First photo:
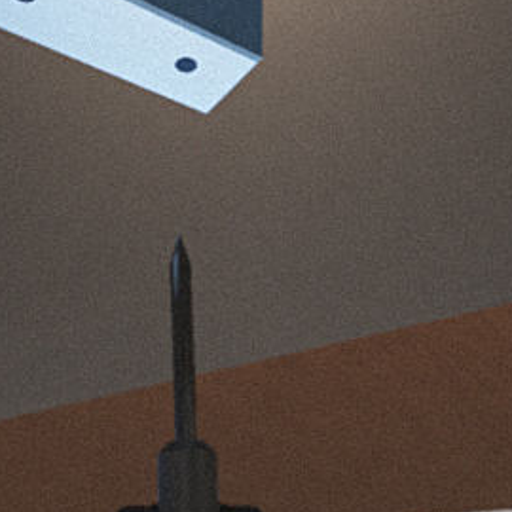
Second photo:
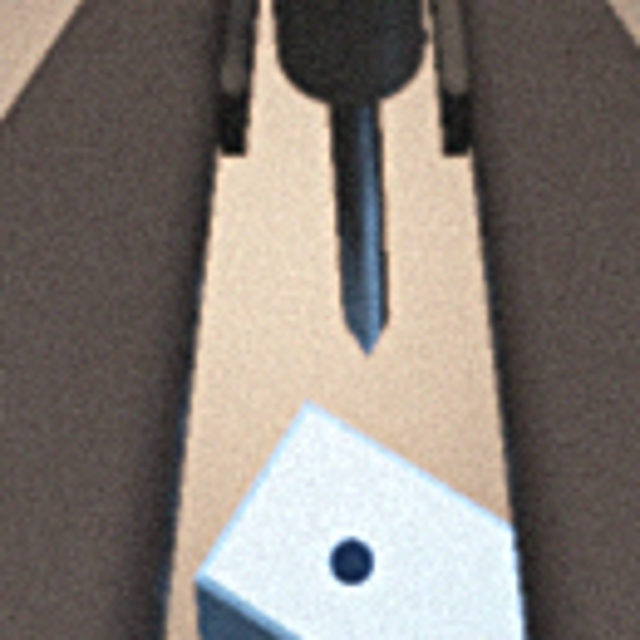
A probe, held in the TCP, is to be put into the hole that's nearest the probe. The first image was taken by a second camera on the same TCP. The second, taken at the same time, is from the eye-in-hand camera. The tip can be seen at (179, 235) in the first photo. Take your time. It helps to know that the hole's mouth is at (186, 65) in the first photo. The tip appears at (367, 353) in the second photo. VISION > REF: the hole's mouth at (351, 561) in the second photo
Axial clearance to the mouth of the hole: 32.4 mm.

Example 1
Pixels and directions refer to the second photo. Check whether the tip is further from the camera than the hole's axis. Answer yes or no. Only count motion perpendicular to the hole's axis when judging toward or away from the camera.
yes
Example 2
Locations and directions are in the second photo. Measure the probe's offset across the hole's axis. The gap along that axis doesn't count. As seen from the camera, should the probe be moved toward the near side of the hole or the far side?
near
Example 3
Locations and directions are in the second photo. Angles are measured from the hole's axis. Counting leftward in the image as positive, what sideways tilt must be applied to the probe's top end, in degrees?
-4°
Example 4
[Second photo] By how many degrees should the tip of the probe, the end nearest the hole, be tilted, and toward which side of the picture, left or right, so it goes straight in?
4° to the left
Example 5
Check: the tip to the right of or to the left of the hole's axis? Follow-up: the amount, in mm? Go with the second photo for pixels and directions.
0 mm
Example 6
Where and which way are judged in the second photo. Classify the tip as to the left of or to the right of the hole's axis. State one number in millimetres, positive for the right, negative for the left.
0
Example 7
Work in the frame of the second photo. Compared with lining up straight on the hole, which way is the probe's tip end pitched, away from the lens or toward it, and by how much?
Toward the lens, 6°
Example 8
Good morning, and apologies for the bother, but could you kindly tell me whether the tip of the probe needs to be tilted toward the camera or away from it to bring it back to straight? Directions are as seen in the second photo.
Away
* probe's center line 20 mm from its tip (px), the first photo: (183, 345)
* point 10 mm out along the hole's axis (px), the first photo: (184, 111)
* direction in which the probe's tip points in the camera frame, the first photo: [-0.04, -0.98, 0.20]
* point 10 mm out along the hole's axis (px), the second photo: (354, 520)
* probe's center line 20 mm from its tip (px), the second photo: (359, 206)
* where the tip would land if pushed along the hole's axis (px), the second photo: (356, 506)
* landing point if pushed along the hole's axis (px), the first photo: (183, 82)
